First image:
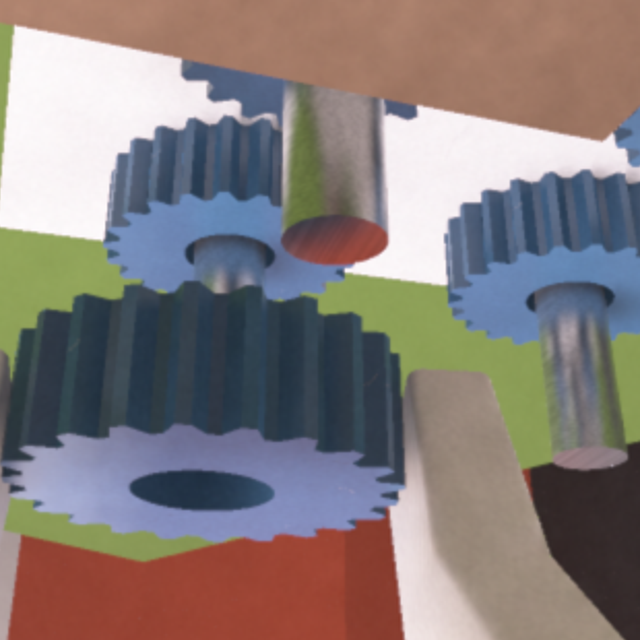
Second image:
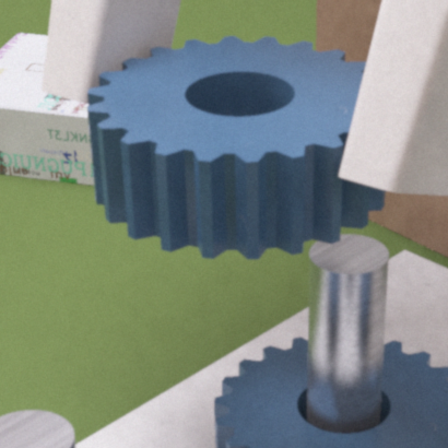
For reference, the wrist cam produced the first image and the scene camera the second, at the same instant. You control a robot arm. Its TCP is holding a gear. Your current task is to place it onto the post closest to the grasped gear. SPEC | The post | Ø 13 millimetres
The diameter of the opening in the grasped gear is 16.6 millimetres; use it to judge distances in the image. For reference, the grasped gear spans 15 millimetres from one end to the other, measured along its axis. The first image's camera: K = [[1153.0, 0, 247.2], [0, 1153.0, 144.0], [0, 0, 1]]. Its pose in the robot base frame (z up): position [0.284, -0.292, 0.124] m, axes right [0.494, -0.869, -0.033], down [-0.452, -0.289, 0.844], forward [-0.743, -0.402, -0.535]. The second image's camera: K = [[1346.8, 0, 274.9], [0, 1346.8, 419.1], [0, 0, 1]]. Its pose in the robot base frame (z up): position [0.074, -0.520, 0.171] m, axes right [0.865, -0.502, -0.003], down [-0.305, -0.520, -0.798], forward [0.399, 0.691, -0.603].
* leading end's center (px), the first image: (208, 364)
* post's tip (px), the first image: (334, 241)
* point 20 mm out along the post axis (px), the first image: (336, 401)
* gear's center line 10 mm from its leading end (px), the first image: (204, 445)
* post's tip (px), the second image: (349, 253)
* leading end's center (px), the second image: (241, 185)
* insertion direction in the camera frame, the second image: [0.00, 0.80, 0.60]
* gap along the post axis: 12.5 mm
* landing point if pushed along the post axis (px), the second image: (243, 254)
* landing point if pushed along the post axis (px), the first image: (213, 270)
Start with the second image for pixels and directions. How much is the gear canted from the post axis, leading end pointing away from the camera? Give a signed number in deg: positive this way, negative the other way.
0
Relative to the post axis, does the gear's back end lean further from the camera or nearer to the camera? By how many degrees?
0°
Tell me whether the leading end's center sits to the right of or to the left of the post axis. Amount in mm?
left, 17.3 mm
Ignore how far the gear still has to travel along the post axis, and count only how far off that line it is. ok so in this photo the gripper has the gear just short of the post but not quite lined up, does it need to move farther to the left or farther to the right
farther to the right
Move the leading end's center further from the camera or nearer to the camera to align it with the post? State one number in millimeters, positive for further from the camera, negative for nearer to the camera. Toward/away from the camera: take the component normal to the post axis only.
0.5
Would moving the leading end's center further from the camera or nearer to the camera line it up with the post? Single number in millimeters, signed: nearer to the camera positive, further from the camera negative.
-0.5
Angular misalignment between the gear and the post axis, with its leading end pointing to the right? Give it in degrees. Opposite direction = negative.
0
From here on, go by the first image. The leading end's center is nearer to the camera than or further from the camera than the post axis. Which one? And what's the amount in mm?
further, 8.8 mm
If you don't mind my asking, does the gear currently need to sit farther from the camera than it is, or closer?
closer
